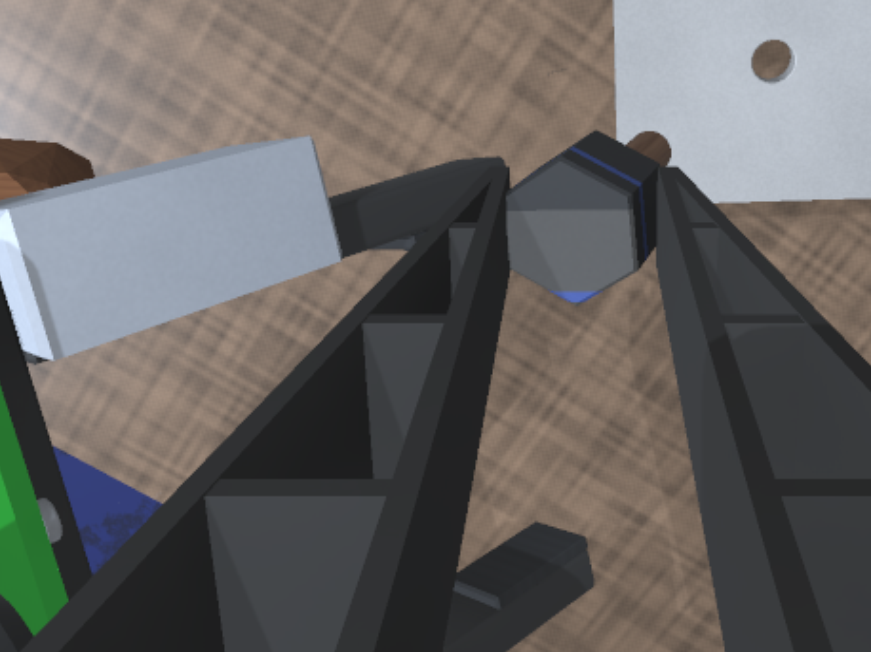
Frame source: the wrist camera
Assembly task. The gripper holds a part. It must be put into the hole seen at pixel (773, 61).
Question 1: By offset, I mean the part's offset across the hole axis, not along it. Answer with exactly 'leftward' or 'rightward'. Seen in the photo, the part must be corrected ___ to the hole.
rightward
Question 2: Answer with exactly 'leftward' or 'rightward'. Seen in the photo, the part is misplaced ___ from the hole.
leftward
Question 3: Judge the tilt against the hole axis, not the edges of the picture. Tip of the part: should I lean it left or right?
Left.
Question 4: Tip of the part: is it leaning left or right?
Right.
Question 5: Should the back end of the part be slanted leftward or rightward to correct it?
It should be slanted rightward.
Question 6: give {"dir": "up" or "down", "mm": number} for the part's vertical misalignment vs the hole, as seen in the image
{"dir": "down", "mm": 10.8}
